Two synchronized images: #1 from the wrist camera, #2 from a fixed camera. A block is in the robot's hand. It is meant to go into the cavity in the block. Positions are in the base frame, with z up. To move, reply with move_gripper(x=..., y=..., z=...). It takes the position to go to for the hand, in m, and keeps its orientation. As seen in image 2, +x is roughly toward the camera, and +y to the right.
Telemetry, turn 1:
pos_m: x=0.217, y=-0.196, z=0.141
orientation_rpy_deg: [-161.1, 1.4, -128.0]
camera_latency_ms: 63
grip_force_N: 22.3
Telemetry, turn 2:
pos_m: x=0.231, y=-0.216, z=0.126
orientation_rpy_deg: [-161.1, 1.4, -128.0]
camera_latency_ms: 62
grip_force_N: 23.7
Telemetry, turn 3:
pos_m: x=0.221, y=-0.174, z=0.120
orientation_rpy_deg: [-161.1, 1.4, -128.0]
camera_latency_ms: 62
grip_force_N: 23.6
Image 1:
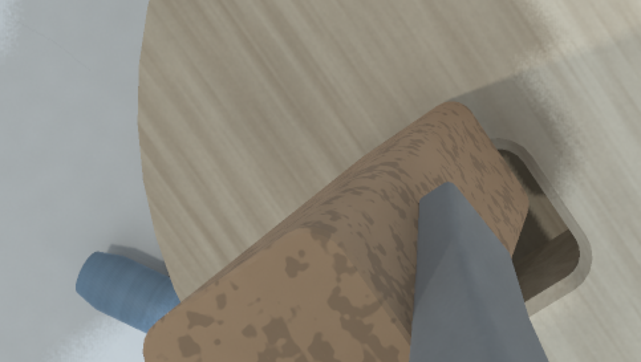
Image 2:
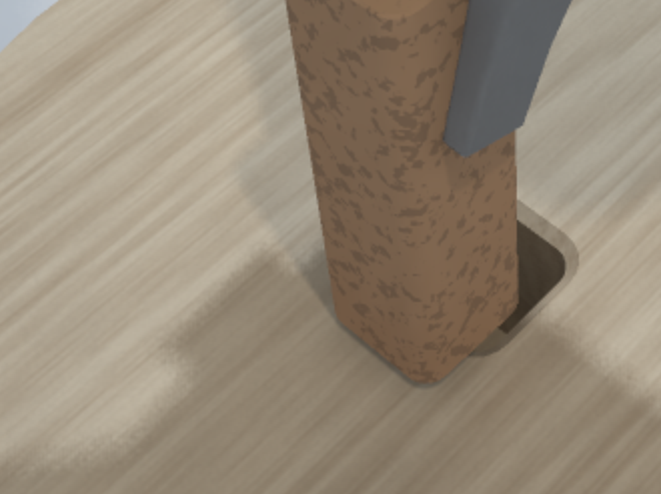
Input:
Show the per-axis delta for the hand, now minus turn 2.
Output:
x=-0.010, y=0.042, z=-0.006
